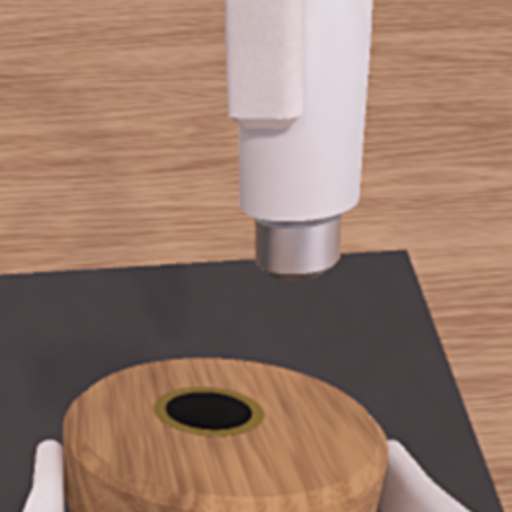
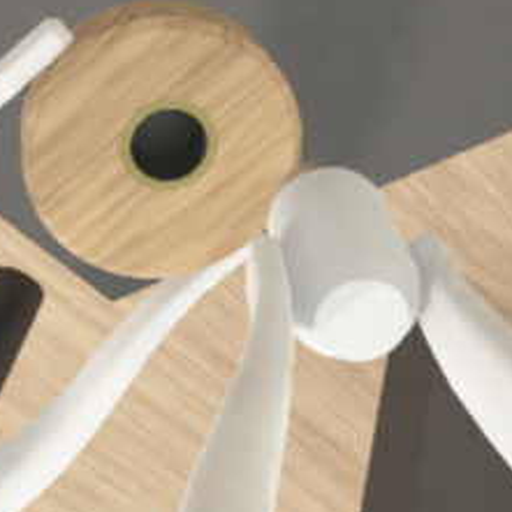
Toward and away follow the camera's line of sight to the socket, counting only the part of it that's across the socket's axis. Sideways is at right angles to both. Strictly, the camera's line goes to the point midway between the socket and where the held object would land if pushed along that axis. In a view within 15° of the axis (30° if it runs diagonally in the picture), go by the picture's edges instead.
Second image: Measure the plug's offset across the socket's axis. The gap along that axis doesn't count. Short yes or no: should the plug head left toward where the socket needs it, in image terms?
Yes

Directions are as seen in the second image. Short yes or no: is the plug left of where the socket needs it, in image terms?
No

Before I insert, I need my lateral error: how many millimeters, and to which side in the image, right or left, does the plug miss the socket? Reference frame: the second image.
22.8 mm, right

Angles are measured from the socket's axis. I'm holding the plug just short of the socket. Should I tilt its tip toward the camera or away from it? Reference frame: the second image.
Toward the camera.

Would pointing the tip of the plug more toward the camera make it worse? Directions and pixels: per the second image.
No

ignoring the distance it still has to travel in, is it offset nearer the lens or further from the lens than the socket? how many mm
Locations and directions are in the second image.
further from the lens, 14.4 mm

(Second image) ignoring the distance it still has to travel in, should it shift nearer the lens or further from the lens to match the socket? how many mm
nearer the lens, 14.4 mm

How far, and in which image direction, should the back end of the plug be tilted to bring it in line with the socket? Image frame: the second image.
6° to the right
